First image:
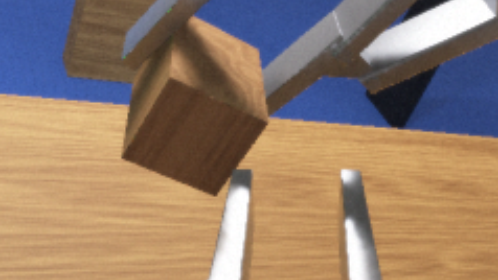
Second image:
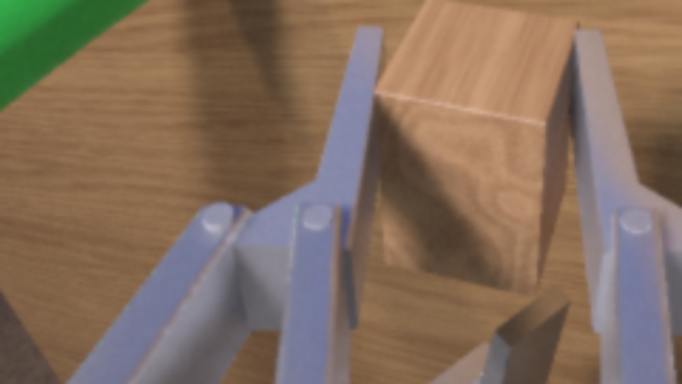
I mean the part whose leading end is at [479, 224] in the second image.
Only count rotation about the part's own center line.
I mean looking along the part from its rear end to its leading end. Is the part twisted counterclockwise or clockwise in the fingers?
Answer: clockwise
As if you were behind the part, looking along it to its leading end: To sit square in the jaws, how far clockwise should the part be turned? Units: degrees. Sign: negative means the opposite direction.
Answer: -15
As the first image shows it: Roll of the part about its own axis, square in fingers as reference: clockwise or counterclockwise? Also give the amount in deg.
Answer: counterclockwise, 15 degrees
